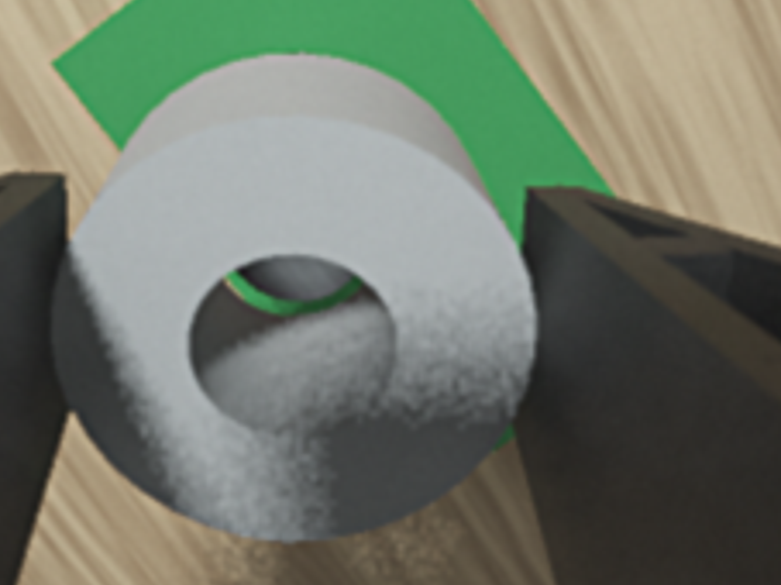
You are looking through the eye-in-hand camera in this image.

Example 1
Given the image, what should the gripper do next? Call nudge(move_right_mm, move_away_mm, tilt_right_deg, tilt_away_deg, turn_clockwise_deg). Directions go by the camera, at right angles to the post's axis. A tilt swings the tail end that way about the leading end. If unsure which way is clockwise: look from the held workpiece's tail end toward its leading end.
nudge(0.0, 0.1, 0, 0, 0)

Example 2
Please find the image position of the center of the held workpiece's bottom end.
(294, 241)

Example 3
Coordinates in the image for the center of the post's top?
(295, 235)

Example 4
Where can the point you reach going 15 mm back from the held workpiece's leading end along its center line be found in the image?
(293, 324)

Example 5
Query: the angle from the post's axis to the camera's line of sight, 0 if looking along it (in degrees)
21°

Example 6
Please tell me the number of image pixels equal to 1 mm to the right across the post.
12.8

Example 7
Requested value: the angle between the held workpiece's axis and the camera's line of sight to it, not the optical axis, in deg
21°

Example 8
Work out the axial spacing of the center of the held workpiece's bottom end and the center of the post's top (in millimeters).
1 mm

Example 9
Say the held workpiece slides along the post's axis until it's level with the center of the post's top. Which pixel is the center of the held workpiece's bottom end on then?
(295, 234)

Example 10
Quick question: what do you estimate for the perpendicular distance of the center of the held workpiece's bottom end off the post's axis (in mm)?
0 mm
